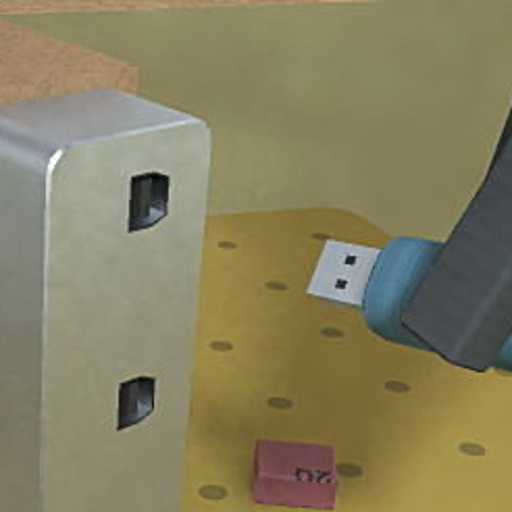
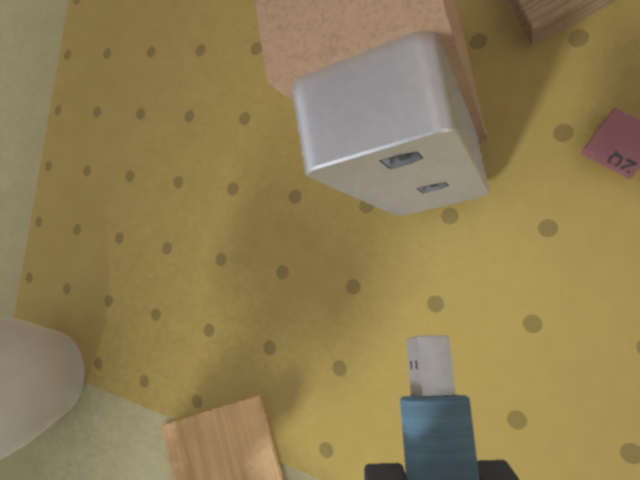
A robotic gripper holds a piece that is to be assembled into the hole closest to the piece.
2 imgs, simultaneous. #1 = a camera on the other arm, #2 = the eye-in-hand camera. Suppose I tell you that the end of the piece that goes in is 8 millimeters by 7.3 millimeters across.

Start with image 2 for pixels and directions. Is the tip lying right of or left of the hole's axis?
Left
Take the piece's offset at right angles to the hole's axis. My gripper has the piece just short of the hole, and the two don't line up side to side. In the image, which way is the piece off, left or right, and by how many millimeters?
Left, 2 mm
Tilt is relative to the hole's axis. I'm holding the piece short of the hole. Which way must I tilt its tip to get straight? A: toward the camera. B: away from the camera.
A
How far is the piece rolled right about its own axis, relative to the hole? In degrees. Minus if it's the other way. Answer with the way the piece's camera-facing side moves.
32.5
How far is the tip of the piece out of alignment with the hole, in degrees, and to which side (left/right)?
5.3 degrees, right
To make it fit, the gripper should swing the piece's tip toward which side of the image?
Left
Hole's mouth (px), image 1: (149, 200)
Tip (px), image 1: (330, 275)
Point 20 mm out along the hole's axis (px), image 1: (238, 237)
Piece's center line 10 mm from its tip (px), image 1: (384, 286)
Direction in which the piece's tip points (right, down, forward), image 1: [-0.65, -0.27, 0.71]
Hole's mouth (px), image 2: (402, 159)
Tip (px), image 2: (427, 336)
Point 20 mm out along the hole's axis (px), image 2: (419, 245)
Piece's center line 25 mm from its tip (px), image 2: (440, 465)
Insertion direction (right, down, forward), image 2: [-0.16, -0.97, 0.16]
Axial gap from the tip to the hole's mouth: 40 mm
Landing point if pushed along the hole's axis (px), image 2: (393, 161)
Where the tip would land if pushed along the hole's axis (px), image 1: (141, 195)
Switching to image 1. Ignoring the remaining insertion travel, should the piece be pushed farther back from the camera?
Yes.
